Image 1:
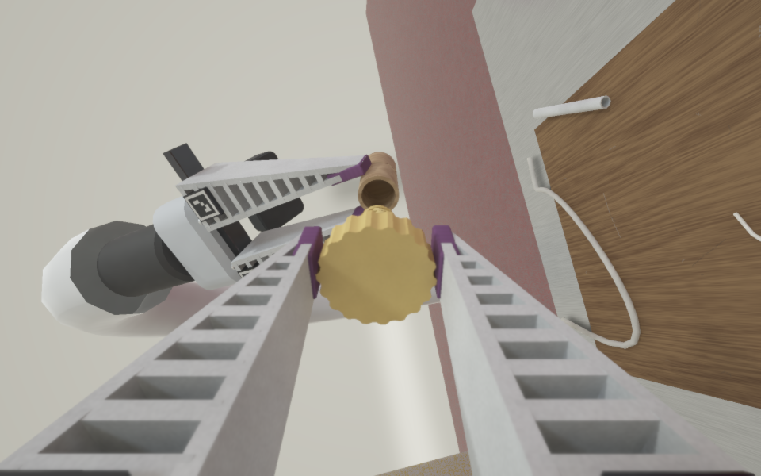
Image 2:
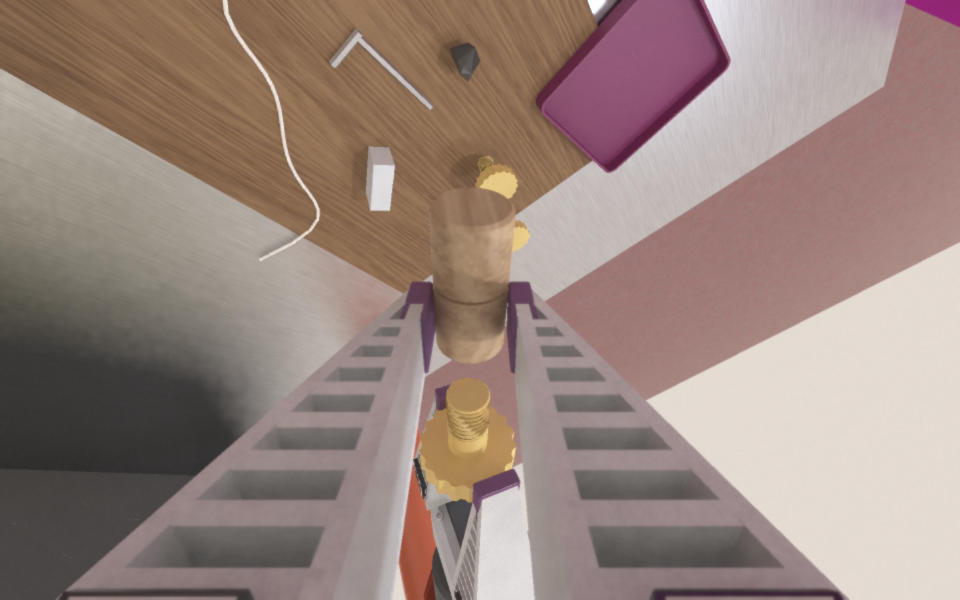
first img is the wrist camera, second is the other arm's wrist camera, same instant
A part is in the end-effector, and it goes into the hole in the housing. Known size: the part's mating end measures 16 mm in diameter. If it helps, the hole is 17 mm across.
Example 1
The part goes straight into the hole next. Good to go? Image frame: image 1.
Yes. It's lined up and straight, so slide it straight in.
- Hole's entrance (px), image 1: (378, 195)
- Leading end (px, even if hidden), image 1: (378, 221)
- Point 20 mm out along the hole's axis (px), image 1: (377, 212)
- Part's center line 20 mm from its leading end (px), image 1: (377, 245)
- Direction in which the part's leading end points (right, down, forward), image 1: [0.01, -0.48, 0.88]
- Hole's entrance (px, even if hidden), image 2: (470, 337)
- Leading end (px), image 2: (468, 394)
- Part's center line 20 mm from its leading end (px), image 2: (467, 425)
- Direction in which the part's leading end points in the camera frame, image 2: [0.03, -0.75, -0.66]
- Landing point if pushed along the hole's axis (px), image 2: (469, 337)
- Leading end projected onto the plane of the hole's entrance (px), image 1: (378, 196)
